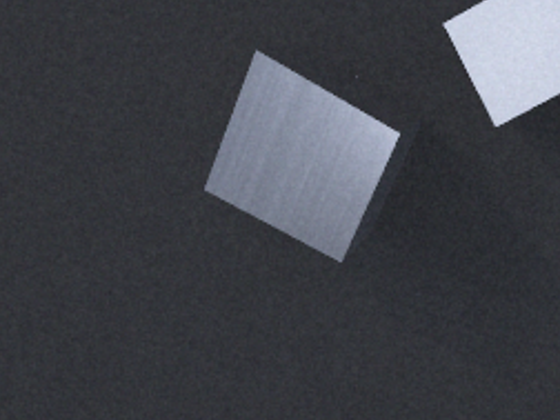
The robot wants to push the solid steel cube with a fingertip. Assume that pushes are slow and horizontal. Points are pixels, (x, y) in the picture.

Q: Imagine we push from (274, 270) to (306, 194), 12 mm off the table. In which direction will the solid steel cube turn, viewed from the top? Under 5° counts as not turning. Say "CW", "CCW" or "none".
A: none
